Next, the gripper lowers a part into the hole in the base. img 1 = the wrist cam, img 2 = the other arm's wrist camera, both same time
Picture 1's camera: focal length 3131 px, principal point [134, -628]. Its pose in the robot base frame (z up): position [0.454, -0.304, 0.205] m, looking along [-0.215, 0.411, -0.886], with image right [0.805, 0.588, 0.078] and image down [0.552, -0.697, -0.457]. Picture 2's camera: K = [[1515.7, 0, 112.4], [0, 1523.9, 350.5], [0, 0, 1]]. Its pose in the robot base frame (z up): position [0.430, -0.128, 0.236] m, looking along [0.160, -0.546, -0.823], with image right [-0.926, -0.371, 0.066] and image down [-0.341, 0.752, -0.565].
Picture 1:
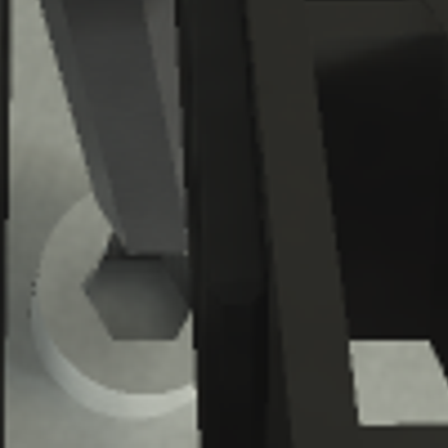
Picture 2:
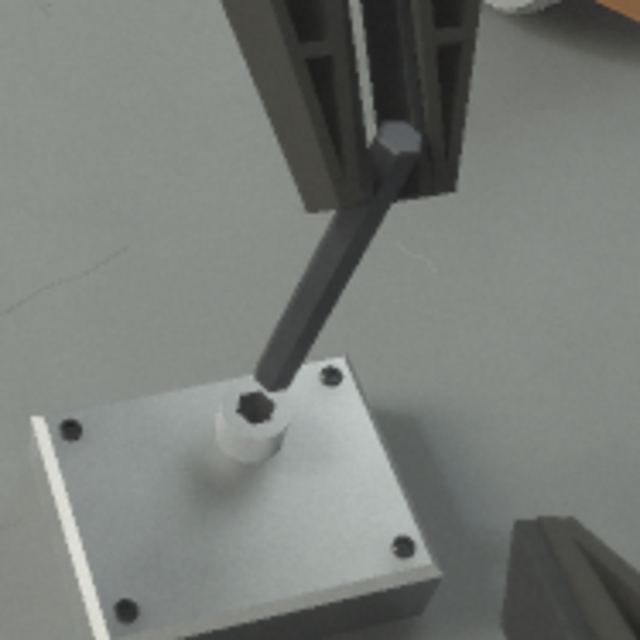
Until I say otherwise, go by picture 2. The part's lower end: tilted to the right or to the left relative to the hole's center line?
Left
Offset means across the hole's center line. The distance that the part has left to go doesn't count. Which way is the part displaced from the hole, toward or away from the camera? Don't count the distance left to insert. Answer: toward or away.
toward
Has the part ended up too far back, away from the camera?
No
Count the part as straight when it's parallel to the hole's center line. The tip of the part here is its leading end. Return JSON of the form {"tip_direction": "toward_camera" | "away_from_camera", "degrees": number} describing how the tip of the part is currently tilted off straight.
{"tip_direction": "toward_camera", "degrees": 2}
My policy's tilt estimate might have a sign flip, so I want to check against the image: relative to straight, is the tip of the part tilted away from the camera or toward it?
The tip is tilted toward the camera.
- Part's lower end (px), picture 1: [158, 200]
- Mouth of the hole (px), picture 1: [143, 285]
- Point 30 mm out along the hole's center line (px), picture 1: [193, 160]
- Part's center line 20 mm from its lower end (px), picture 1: [135, 92]
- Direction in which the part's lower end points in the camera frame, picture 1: [0.06, 0.49, 0.87]
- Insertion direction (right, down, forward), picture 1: [-0.08, 0.46, 0.89]
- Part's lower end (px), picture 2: [271, 377]
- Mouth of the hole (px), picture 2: [256, 407]
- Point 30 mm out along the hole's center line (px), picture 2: [284, 300]
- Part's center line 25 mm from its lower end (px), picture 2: [321, 284]
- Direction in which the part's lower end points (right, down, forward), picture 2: [-0.21, 0.55, 0.81]
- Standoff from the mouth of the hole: 12.0 mm
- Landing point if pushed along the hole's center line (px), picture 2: [260, 417]
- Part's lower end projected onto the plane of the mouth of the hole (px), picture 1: [140, 248]
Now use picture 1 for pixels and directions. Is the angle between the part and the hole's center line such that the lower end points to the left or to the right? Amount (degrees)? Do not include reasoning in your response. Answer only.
8 degrees right
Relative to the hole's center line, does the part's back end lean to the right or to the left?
Left
